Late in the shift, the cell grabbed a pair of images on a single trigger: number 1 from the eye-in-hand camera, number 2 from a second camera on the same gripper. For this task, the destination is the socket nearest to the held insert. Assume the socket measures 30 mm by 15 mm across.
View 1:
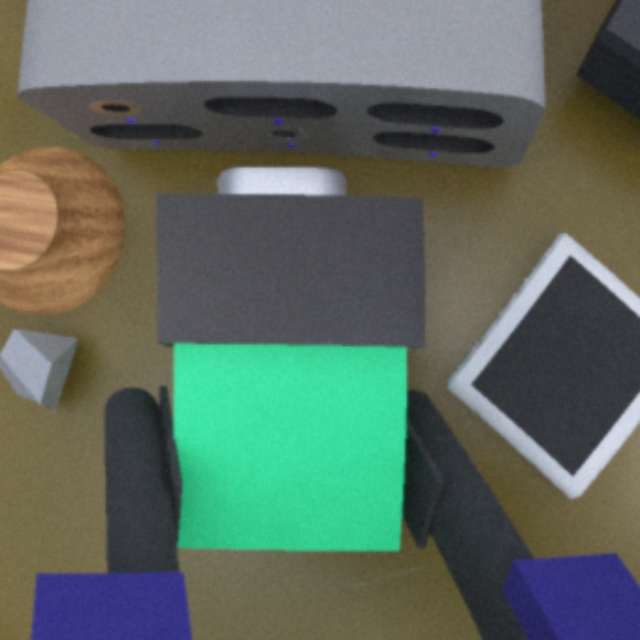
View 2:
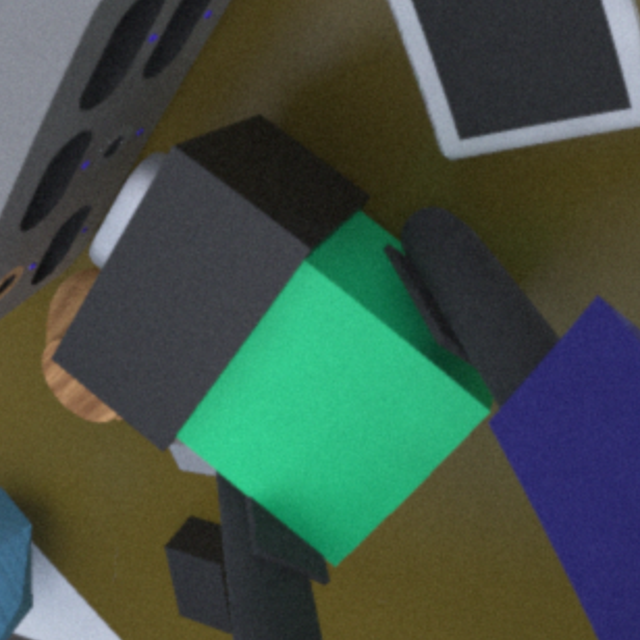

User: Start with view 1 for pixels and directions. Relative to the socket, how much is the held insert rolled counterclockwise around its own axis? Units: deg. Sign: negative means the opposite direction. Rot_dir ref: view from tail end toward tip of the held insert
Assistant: -13
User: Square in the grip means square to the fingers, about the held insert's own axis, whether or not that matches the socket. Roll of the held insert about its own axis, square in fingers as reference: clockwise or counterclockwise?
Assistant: Counterclockwise
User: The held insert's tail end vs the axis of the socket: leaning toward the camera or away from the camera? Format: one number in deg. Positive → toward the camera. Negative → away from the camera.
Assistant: 1
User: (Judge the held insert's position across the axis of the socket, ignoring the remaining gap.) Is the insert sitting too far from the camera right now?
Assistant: Yes
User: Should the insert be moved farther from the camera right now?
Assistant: No
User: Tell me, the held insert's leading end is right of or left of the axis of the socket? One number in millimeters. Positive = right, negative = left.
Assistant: 3.6
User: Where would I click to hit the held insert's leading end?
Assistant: [282, 174]
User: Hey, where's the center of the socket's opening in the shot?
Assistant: [270, 107]
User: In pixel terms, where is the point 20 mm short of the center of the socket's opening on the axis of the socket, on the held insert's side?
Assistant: [264, 194]
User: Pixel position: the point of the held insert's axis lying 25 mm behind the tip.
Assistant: [284, 284]
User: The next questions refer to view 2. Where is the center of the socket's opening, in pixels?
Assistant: [55, 182]
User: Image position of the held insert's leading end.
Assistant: [124, 205]
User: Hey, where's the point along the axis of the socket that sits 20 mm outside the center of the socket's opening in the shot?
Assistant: [124, 244]
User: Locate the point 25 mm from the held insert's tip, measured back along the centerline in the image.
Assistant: [217, 277]
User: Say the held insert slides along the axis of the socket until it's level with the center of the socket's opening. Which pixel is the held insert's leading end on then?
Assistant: [76, 163]
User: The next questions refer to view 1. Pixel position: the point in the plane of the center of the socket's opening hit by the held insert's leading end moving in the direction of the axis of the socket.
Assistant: [285, 116]
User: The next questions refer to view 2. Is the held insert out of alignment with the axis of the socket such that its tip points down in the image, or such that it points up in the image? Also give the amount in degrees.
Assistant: 4 deg down
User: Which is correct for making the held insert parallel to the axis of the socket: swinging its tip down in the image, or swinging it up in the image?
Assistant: Up
